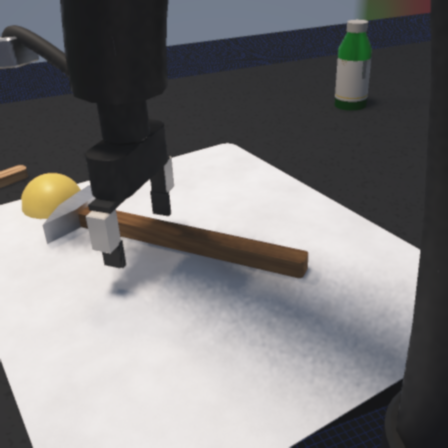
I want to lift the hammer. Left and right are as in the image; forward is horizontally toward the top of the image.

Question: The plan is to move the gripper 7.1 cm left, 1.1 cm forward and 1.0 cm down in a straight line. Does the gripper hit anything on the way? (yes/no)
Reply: yes
